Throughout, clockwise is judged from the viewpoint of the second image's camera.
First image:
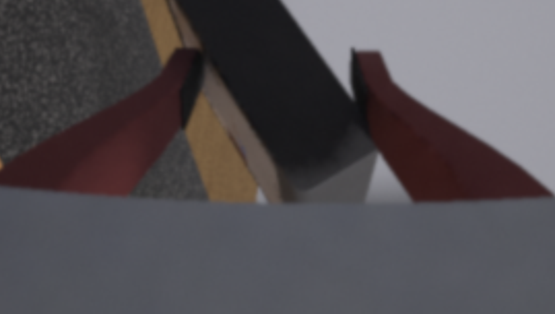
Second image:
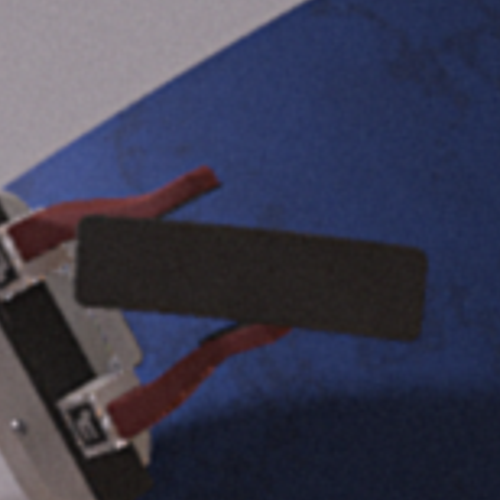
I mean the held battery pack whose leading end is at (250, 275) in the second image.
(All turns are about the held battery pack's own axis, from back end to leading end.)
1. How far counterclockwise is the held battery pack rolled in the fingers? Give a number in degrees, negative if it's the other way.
-32
